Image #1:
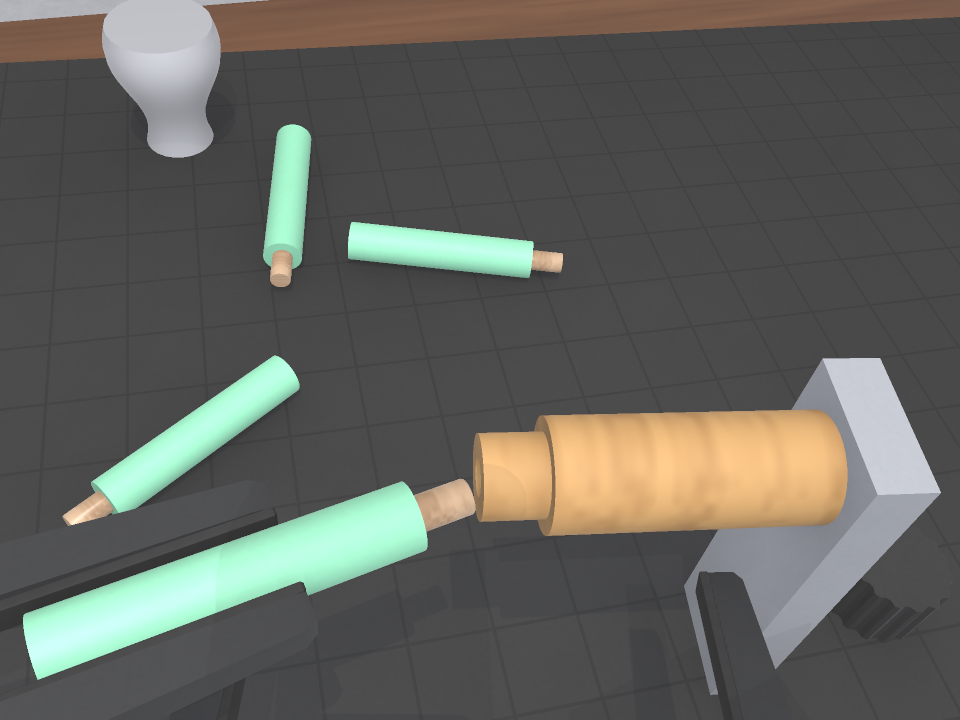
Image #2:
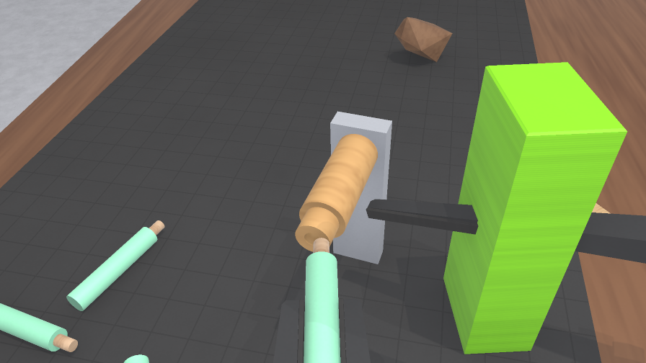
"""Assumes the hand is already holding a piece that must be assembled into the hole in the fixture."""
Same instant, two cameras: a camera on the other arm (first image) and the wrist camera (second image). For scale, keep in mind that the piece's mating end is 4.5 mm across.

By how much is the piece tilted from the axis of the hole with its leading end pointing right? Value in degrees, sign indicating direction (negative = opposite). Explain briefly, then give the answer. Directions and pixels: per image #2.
Leading end at x=321, y=243
30 mm back along its center line: x=321, y=335
If it were straight, that would be at x=278, y=330
The difference has a component of 40.7 px right
At about 4.17 px/mm, that's 40.7 / 4.17 = 9.8 mm
Its back end leans asin(9.8 / 30) = 19° that way, so its leading end points left
Answer: -19
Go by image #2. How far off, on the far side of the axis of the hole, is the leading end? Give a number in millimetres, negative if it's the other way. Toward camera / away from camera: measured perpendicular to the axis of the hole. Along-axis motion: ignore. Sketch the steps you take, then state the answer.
Image #2: leading end at x=321, y=243, hole at x=312, y=239
Image #1: leading end at x=467, y=496, hole at x=478, y=477
Let g be the gap along the axis, d the offset away from image #2's camera, and s the offset to the right in image #2
s ≈ 2.7 mm
In image #2 it looks -0.3 mm out along the axis: 0.78 g + 0.62 d - 0.01 s = -0.3
In image #1 it looks 1.3 mm out along the axis: 0.99 g + 0.12 d - 0.02 s = 1.3
Solving: g = 1.7 mm, d = -2.5 mm
Answer: -2.5
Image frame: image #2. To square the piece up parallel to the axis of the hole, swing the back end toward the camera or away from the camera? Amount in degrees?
Away, 8°
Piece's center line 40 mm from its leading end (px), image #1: x=123, y=622
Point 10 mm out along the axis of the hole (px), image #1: x=396, y=479
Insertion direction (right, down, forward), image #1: [0.99, -0.01, 0.13]
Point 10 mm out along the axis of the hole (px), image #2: x=299, y=264
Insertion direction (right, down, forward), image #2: [0.34, -0.62, 0.71]
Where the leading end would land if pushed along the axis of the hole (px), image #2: x=323, y=238
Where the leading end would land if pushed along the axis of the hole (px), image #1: x=481, y=495
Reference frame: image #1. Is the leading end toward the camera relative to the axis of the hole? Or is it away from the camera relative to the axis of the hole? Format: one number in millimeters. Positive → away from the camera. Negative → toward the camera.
-3.0
